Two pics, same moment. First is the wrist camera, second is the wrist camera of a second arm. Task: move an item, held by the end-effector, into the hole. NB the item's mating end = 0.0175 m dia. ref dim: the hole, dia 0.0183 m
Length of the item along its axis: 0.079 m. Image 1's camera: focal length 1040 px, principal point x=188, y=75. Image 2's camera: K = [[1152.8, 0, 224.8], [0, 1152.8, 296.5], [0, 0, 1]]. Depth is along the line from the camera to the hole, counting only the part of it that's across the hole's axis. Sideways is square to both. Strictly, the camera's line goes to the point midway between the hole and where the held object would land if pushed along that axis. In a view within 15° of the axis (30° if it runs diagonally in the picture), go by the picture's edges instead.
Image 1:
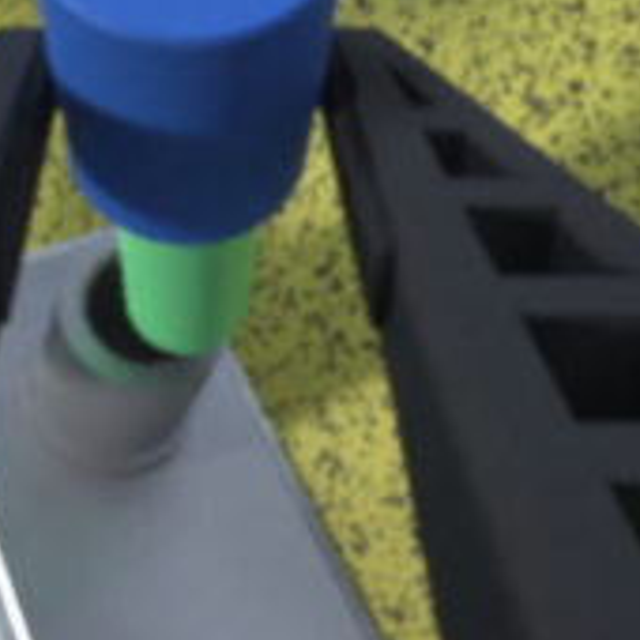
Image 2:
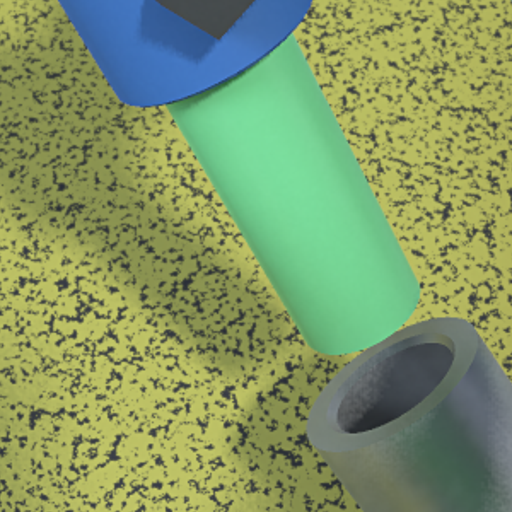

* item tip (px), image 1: x=188, y=294
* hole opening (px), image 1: x=147, y=303
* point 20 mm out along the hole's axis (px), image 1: x=175, y=237
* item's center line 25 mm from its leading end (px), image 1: x=188, y=215
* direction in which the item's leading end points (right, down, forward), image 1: [0.00, 0.57, 0.82]
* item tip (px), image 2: x=360, y=309
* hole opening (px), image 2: x=389, y=381
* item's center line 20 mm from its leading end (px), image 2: x=298, y=196
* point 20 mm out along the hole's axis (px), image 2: x=308, y=268
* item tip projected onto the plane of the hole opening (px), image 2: x=396, y=360
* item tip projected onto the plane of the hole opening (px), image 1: x=174, y=323

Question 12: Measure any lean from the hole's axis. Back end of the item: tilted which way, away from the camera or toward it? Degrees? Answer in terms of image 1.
Toward the camera, 9°

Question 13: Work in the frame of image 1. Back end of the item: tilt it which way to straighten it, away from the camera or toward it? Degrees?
Away from the camera, 9°

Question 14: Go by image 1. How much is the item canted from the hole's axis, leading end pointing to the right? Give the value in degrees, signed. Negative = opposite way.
10

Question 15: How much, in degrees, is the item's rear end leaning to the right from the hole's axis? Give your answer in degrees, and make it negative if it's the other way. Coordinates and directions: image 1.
-10

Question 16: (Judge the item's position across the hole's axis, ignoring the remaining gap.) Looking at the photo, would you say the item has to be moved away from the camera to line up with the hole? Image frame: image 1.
Yes
